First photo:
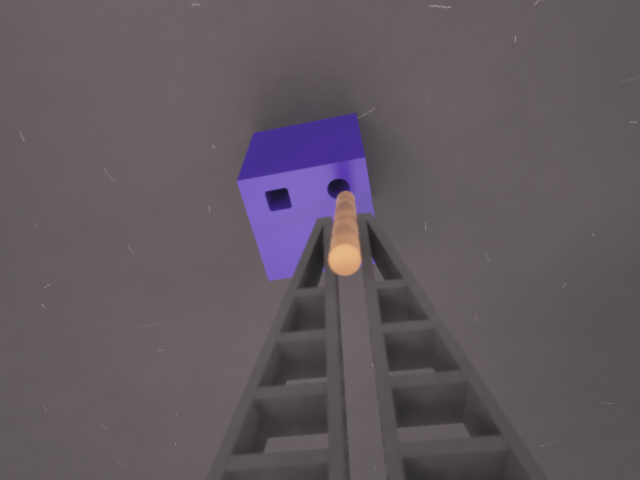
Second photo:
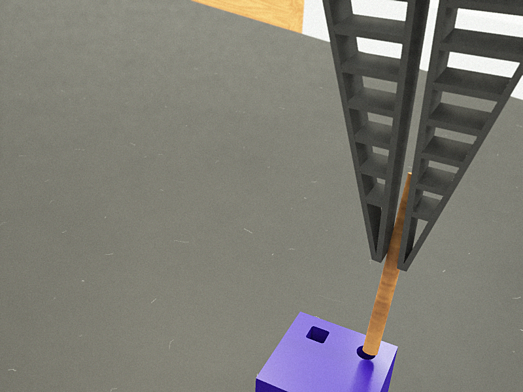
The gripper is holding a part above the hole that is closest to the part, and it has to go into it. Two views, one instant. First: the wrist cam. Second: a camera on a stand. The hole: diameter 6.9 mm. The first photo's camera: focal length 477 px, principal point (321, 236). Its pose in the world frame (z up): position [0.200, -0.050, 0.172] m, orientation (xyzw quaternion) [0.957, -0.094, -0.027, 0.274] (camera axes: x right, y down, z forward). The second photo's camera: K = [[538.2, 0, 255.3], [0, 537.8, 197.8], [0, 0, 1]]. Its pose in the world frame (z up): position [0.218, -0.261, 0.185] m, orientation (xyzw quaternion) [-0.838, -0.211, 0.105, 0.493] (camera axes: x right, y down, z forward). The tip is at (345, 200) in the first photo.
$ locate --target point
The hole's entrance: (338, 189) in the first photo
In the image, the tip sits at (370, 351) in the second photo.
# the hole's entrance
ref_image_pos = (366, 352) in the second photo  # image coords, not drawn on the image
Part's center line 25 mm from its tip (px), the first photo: (345, 215)
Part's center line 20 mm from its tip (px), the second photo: (383, 299)
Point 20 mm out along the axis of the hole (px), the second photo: (373, 310)
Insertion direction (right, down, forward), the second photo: [-0.03, 0.87, 0.49]
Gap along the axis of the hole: 3.5 mm
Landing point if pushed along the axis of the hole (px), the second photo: (368, 358)
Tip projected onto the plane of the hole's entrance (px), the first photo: (345, 194)
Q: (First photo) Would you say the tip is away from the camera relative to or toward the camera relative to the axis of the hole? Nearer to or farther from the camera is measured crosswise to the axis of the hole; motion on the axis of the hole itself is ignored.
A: Away
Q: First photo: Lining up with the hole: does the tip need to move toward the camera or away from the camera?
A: Toward
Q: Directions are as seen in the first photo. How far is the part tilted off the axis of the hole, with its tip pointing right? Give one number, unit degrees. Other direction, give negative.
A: 1
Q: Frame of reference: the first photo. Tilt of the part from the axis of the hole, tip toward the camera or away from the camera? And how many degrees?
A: 19° away
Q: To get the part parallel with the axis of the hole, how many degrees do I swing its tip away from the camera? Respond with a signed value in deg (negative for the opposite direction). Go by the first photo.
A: -19
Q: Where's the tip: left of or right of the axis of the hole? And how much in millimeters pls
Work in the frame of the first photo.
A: 1.9 mm right
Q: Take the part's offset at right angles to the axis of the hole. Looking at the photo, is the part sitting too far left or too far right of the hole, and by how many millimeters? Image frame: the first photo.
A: Too far right, 1.9 mm
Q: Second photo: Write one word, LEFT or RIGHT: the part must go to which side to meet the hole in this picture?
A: LEFT
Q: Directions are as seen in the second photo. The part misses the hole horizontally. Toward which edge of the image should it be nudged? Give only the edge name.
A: left
